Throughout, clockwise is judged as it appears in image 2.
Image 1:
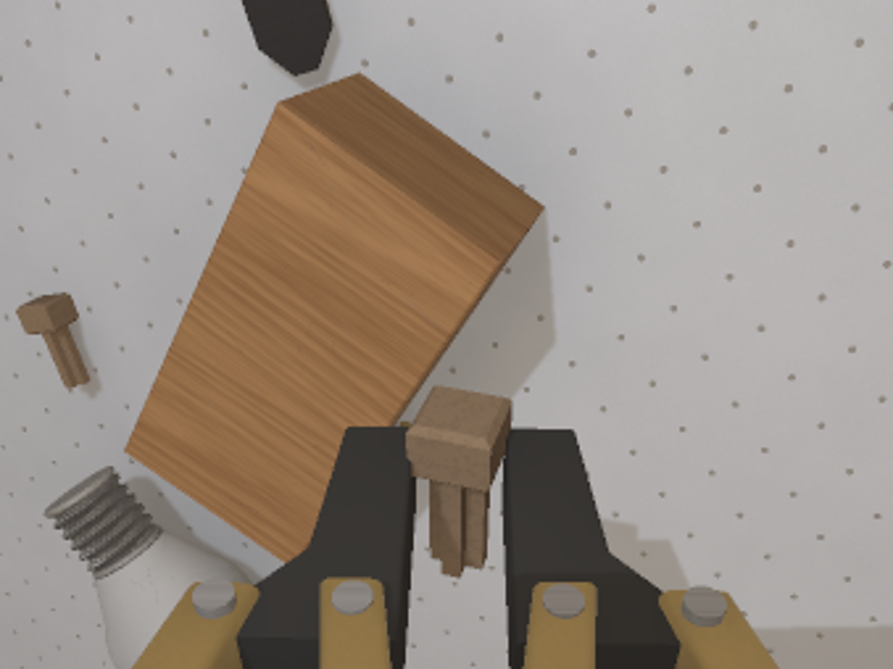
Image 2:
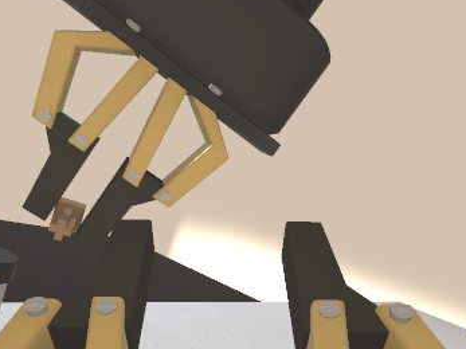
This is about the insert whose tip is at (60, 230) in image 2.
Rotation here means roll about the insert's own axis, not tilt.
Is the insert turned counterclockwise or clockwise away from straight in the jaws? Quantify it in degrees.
counterclockwise, 16 degrees
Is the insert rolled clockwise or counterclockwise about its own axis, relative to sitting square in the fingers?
counterclockwise
